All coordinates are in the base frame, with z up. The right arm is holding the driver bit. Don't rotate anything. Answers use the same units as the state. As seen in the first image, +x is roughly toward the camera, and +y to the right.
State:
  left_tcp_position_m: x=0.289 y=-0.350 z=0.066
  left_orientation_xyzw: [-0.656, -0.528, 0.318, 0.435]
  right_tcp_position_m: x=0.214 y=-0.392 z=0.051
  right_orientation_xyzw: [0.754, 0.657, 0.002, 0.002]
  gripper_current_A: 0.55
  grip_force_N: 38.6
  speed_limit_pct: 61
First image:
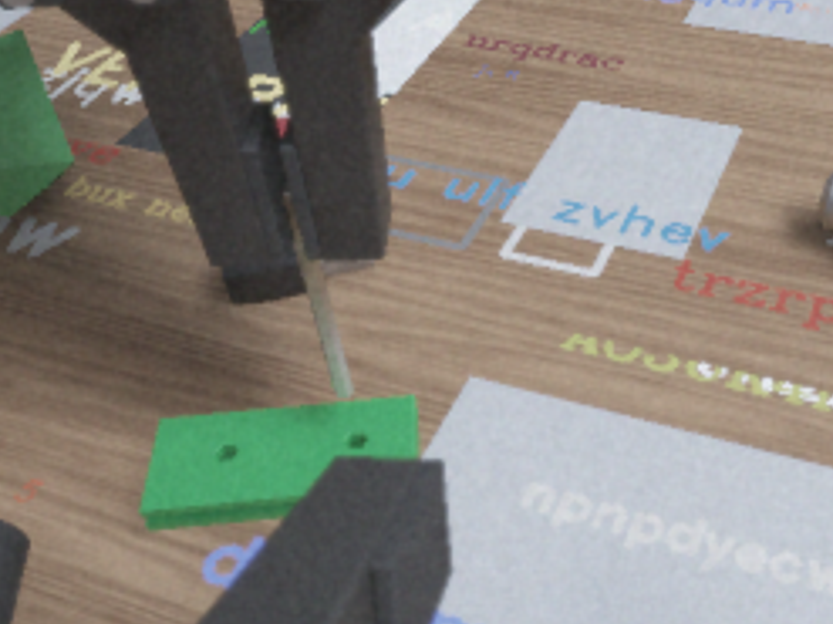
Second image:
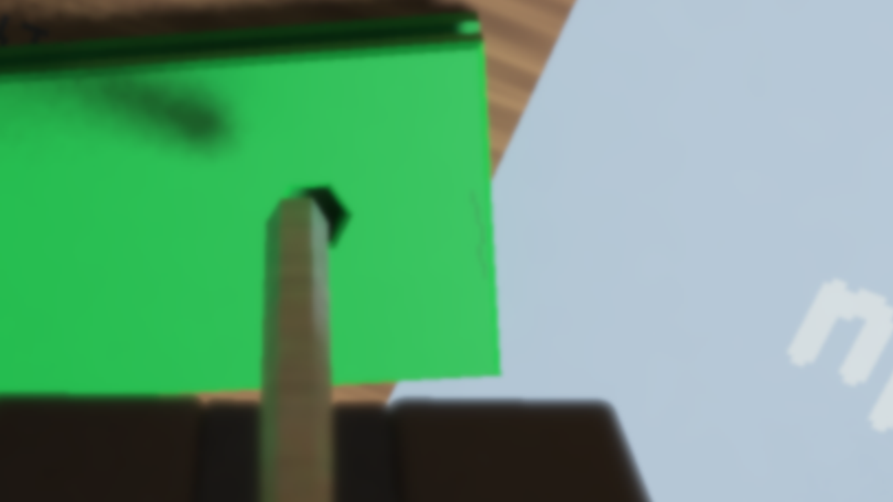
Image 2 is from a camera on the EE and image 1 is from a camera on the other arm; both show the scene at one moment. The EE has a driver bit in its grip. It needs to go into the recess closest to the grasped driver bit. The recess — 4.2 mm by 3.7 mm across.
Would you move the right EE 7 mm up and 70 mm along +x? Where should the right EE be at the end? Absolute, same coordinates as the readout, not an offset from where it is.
x=0.284 y=-0.392 z=0.058
